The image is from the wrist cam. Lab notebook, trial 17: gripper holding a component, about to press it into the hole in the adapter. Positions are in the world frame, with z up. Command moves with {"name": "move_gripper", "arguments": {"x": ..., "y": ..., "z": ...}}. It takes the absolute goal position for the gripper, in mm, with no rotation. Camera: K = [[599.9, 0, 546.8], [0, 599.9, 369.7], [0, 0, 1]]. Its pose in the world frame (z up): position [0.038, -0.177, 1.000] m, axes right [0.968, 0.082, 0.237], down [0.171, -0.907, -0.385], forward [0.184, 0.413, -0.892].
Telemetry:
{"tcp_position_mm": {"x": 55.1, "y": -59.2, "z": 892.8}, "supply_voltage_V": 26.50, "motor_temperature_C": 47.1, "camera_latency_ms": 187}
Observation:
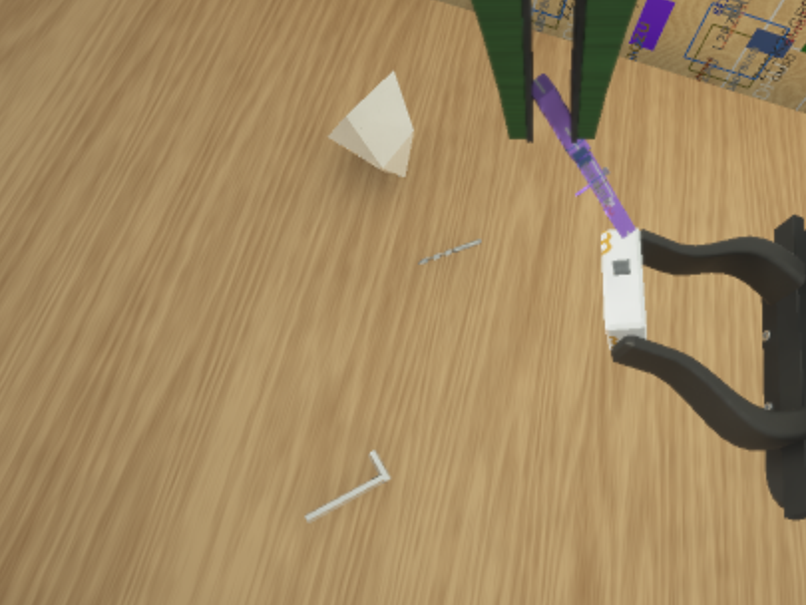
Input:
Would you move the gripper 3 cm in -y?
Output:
{"name": "move_gripper", "arguments": {"x": 55.1, "y": -89.2, "z": 892.8}}
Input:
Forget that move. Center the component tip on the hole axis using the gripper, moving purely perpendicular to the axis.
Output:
{"name": "move_gripper", "arguments": {"x": 53.4, "y": -65.9, "z": 891.6}}
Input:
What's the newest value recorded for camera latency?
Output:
187 ms
